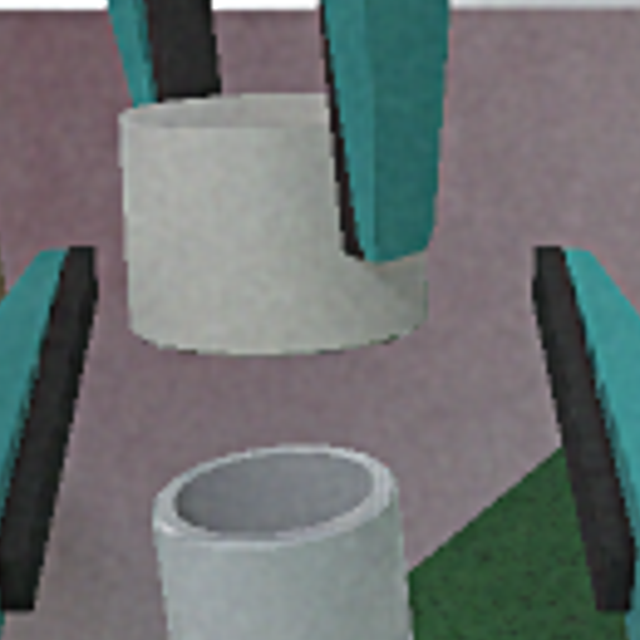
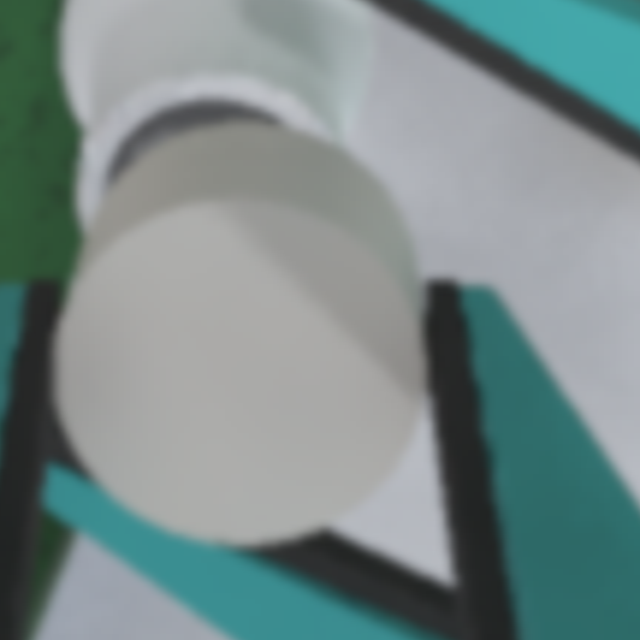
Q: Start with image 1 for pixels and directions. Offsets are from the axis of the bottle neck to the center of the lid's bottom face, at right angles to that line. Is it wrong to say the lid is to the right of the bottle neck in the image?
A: No
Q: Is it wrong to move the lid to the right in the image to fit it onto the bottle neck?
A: Yes
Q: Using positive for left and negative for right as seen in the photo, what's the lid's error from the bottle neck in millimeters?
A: -2 mm
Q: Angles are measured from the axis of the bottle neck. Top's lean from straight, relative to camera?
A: 5° away from the camera.
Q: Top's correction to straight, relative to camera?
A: 5° toward the camera.
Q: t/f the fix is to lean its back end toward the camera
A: true
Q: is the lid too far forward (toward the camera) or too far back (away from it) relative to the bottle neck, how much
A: too far forward, 2 mm
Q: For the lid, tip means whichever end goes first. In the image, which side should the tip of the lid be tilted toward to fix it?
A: Right
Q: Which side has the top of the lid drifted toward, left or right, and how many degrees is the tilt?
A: Right, 5°
